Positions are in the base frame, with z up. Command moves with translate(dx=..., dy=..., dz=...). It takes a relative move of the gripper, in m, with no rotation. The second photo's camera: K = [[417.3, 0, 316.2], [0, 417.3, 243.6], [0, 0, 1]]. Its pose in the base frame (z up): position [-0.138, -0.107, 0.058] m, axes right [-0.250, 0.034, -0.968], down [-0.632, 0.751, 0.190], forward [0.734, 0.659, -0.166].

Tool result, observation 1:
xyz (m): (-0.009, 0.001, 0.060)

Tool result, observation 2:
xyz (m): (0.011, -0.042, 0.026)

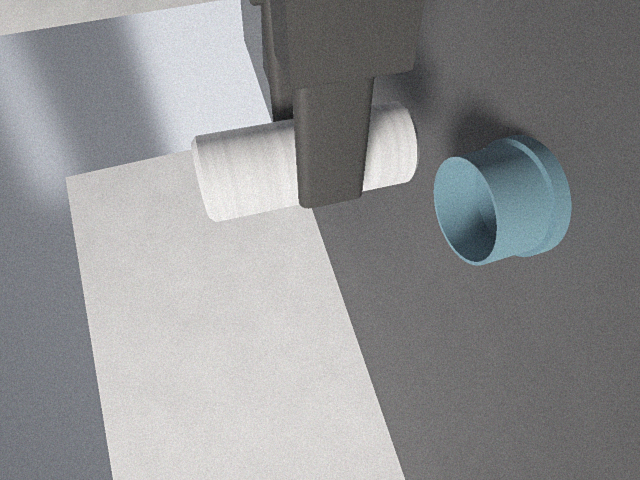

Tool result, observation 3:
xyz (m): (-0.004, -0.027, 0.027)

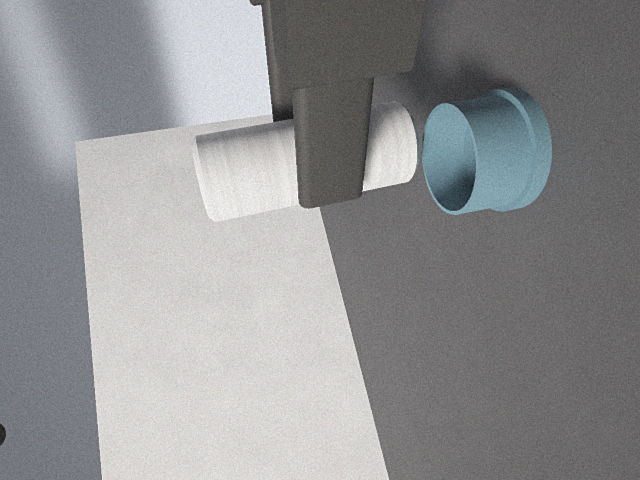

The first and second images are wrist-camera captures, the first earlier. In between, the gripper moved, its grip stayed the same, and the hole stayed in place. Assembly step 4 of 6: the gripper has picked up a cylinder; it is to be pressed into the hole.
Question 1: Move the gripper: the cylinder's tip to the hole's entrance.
translate(dx=-0.024, dy=-0.004, dz=-0.005)
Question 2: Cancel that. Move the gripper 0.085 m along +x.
translate(dx=0.085, dy=0.000, dz=0.000)
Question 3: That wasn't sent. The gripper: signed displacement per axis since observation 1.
(0.005, -0.028, -0.033)
